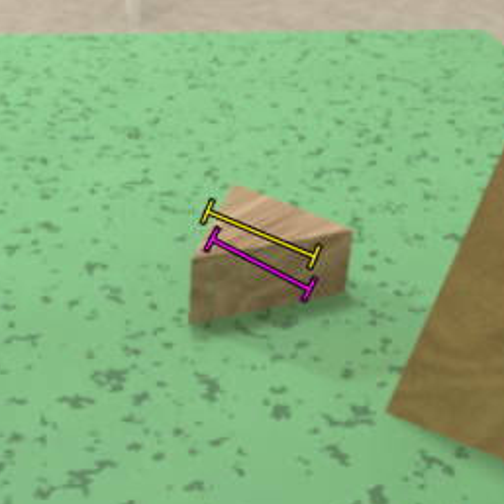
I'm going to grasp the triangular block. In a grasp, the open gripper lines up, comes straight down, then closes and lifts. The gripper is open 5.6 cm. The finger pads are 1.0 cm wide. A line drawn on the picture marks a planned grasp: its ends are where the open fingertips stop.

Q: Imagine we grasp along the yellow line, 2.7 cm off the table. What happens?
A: It's held firmly, and lifts cleanly.
